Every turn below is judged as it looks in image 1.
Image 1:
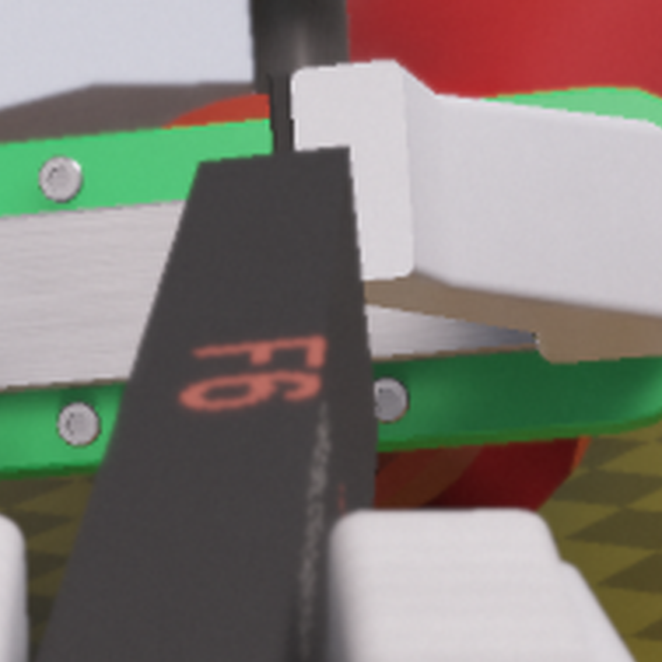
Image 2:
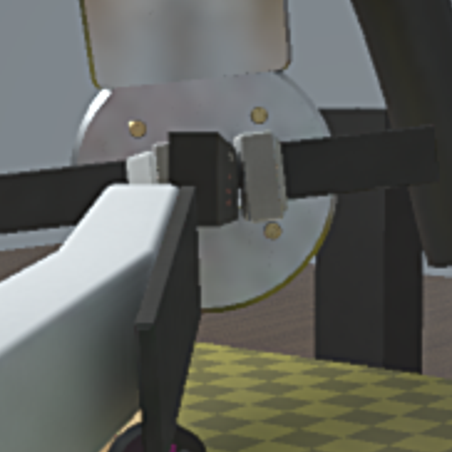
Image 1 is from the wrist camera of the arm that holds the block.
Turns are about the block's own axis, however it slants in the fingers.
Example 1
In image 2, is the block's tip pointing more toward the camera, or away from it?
Toward

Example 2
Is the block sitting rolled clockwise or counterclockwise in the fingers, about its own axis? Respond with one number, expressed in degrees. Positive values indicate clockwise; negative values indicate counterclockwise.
-7
